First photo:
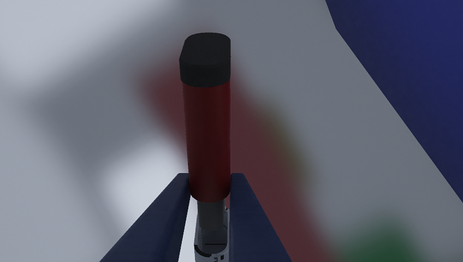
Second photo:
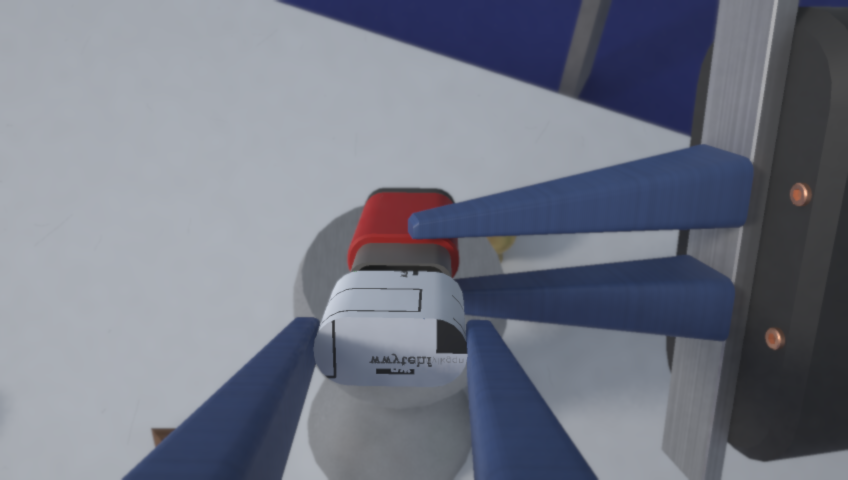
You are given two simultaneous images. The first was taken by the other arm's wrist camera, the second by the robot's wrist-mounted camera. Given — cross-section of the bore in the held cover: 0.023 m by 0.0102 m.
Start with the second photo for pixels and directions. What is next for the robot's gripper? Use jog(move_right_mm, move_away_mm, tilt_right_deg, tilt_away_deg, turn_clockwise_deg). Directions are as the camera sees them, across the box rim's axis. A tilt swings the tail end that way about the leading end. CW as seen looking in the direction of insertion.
jog(0.0, 0.0, 0, 0, 0)
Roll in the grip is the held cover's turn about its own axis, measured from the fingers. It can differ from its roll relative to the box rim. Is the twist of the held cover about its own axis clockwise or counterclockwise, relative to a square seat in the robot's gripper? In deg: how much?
0 degrees
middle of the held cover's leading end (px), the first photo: (213, 228)
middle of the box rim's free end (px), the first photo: (212, 207)
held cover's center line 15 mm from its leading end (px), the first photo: (214, 256)
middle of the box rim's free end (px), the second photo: (400, 282)
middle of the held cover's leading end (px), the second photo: (397, 301)
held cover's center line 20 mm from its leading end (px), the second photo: (391, 347)
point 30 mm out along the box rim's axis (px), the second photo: (391, 347)
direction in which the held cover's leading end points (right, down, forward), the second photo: [0.01, -0.31, 0.95]
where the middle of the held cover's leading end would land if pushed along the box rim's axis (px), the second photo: (400, 282)
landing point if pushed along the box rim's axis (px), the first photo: (212, 207)
